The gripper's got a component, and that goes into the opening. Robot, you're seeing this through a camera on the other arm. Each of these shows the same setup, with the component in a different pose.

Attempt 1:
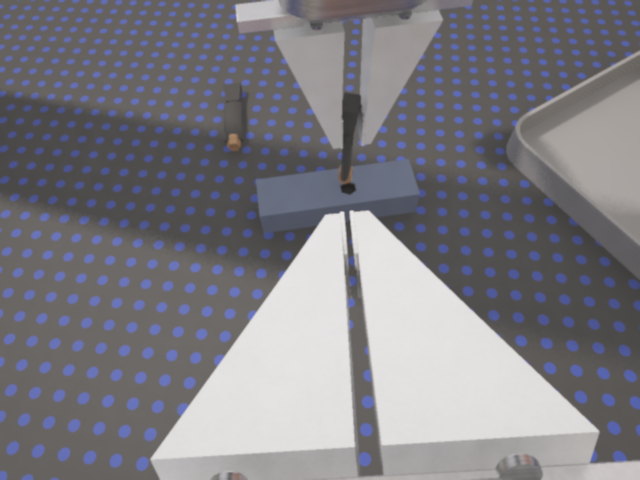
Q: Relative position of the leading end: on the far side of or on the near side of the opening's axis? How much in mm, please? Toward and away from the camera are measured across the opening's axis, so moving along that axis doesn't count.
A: far side, 2.1 mm
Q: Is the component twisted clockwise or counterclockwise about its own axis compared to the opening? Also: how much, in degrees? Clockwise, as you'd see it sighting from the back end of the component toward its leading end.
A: clockwise, 20°
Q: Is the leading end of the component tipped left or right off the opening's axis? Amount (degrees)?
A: left, 2°
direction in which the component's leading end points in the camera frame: [0.00, 0.52, 0.85]

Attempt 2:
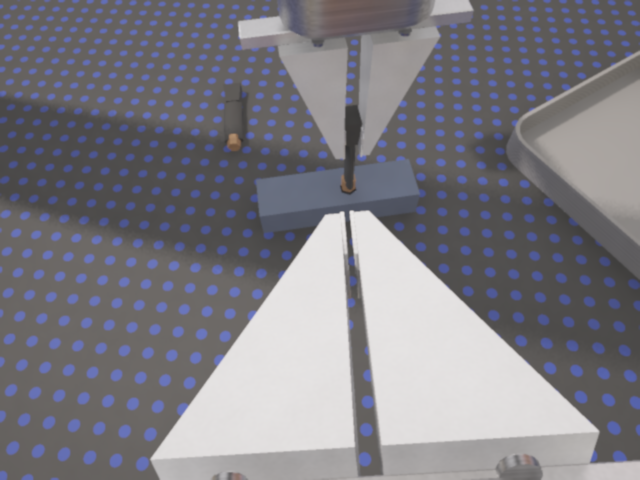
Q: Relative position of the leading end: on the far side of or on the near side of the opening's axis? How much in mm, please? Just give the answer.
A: 0.0 mm
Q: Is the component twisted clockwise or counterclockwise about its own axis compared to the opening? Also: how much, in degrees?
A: 0°
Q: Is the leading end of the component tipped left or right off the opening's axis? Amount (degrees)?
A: 0°
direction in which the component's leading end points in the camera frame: [0.03, 0.50, 0.86]

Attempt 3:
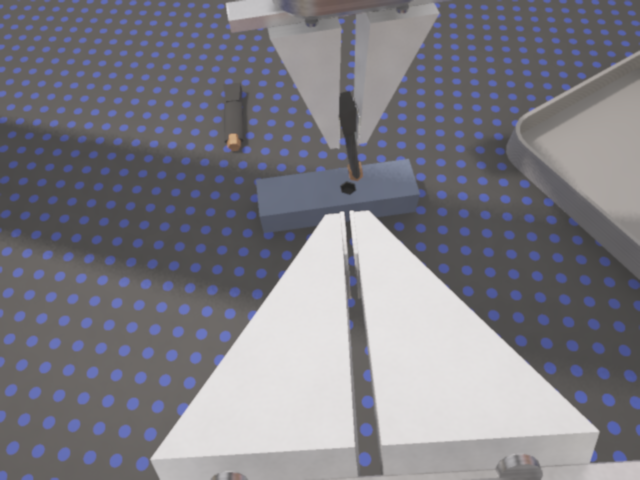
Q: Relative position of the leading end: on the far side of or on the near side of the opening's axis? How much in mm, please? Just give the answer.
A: far side, 0.9 mm
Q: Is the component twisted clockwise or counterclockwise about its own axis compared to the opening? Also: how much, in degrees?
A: counterclockwise, 3°
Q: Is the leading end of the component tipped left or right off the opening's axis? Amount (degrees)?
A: right, 8°
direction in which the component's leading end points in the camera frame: [0.17, 0.48, 0.86]

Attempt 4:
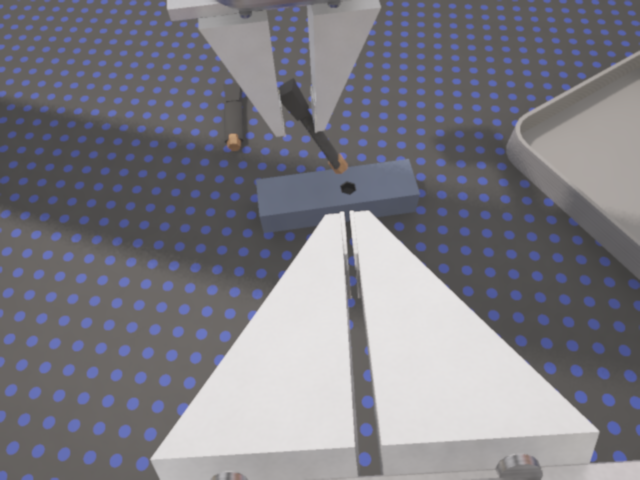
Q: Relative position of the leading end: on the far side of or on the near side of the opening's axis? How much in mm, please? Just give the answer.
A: far side, 2.9 mm
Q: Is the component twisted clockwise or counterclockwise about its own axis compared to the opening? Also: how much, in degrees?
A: clockwise, 6°
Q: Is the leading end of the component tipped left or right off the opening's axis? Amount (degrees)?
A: right, 30°
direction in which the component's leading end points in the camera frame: [0.52, 0.61, 0.60]

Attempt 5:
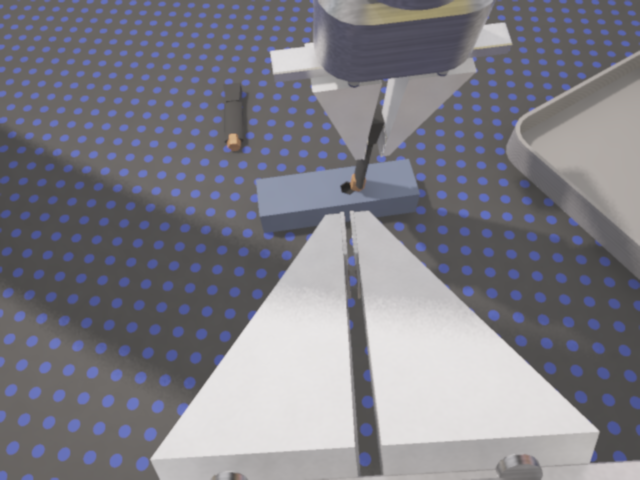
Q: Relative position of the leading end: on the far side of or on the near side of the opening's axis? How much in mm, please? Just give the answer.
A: far side, 1.2 mm
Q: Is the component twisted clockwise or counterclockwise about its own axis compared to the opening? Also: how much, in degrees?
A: 0°
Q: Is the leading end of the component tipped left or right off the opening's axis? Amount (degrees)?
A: left, 6°
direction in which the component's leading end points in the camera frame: [-0.07, 0.52, 0.85]
